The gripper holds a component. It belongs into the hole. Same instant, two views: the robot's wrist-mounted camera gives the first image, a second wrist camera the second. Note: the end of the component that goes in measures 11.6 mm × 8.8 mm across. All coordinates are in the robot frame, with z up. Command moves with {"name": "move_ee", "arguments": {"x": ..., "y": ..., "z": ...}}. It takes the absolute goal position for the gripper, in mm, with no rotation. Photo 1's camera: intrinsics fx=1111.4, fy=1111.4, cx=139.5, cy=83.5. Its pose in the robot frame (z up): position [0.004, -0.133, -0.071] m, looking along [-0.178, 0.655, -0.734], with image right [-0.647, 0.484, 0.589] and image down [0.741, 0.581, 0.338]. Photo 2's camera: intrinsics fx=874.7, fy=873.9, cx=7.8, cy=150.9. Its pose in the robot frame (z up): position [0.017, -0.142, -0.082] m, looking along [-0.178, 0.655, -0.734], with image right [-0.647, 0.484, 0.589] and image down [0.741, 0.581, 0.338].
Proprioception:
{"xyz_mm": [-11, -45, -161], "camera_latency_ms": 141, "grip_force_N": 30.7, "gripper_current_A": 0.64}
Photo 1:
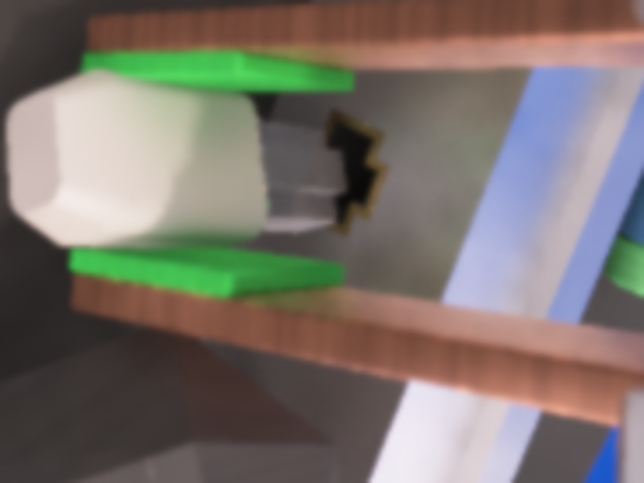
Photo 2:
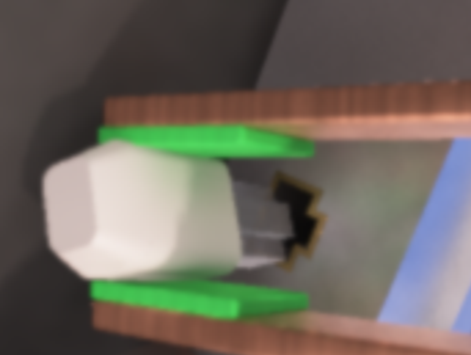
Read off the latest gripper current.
0.64 A
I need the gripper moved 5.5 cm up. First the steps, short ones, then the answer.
Now at [-11, -45, -161]
Move by [0, 0, 55]
x: -11 + 0 = -11
y: -45 + 0 = -45
z: -161 + 55 = -106
Answer: {"name": "move_ee", "arguments": {"x": -11, "y": -45, "z": -106}}
